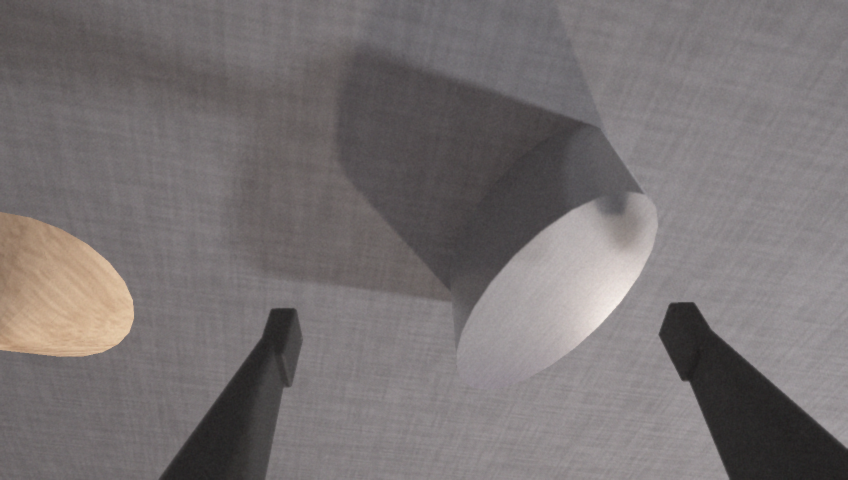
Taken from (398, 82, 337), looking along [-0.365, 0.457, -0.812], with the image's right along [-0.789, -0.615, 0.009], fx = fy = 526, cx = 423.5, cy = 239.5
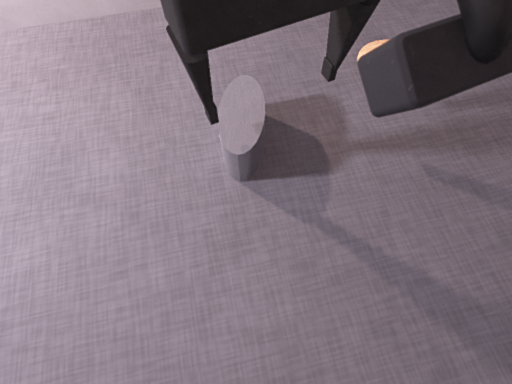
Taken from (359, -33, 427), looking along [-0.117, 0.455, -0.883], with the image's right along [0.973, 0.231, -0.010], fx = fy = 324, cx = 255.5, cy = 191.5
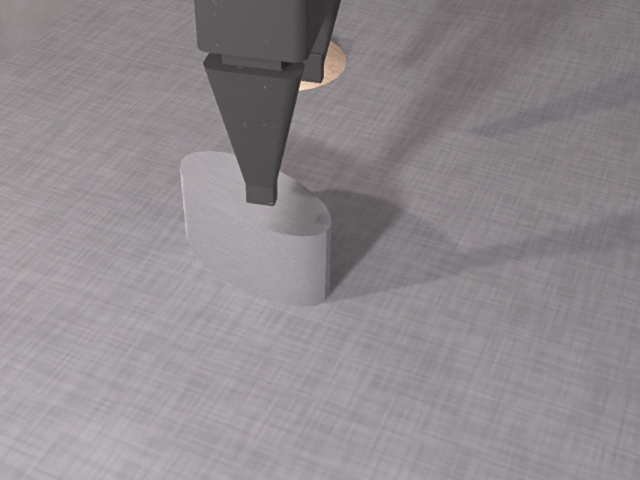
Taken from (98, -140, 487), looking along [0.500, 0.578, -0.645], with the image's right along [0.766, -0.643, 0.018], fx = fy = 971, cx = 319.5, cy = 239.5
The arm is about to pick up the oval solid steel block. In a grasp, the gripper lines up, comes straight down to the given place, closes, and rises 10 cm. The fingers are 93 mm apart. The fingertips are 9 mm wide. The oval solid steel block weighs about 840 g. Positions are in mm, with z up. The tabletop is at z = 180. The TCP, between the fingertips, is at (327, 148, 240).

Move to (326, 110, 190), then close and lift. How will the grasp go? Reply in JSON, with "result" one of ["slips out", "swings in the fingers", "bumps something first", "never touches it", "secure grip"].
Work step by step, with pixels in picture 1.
Open fingertips: (397, 135) and (707, 131)
Their height above the table: 10 mm
Way in: clear.
The fingers overlap it by 31 mm from their tips.
They meet a corner or a slope.
That's too steep for friction to hold.
Answer: {"result": "slips out"}
